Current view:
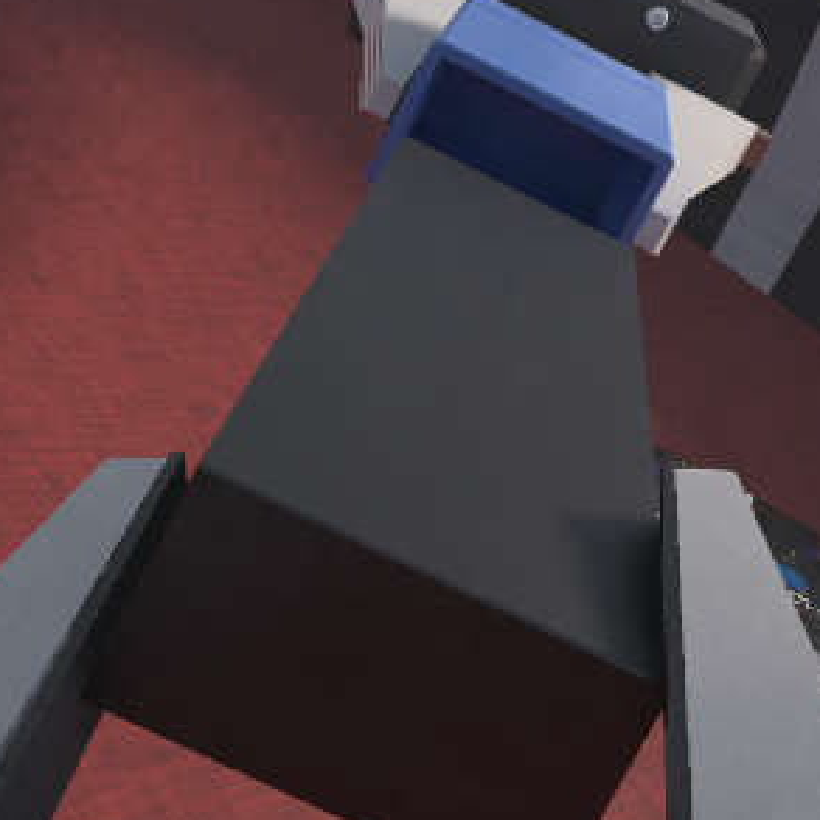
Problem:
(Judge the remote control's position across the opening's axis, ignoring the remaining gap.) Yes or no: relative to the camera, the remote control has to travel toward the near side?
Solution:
Yes
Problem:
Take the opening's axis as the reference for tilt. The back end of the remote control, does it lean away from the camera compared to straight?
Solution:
No
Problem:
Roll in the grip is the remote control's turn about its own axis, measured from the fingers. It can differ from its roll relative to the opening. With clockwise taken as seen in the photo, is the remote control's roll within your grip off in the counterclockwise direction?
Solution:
No
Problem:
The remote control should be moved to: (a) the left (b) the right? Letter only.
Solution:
b
